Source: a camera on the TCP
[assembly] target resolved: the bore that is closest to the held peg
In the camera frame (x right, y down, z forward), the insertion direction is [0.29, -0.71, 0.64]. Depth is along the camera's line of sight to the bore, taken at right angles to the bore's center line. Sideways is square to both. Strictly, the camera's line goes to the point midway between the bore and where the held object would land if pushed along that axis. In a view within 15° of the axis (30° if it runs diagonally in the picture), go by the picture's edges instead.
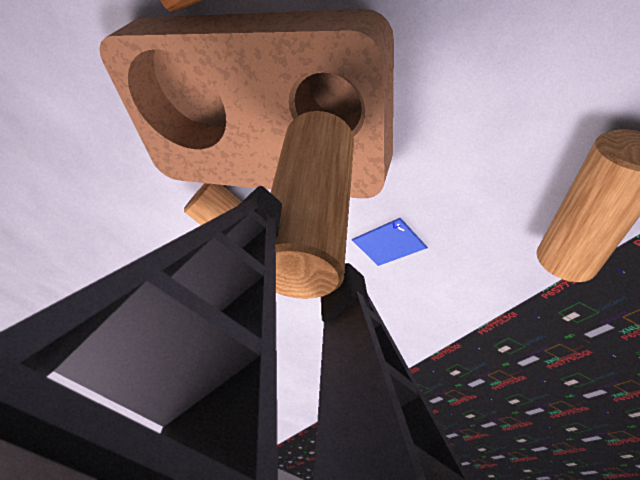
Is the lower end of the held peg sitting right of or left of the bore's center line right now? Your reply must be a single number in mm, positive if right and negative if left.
4
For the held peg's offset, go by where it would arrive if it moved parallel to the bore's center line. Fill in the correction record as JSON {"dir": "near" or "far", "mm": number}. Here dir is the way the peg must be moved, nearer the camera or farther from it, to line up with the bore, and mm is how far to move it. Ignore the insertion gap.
{"dir": "near", "mm": 4}
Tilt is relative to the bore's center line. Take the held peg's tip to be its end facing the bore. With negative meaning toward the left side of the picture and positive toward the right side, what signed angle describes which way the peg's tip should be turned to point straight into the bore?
+11°
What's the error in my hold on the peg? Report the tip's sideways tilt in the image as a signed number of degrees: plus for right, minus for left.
-11°
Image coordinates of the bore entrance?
[326, 109]
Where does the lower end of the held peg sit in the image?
[319, 139]
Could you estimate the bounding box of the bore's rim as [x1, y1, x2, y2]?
[293, 75, 360, 139]
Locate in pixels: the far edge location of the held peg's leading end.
[308, 160]
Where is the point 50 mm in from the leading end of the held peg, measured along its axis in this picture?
[304, 231]
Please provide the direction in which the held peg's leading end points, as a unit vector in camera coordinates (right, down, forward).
[0.10, -0.77, 0.63]
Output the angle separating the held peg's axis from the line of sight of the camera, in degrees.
37°
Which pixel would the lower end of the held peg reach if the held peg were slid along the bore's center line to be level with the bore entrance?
[329, 120]
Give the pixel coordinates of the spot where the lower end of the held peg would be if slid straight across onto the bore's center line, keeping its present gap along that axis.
[315, 128]
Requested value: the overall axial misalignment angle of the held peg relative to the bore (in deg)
11°
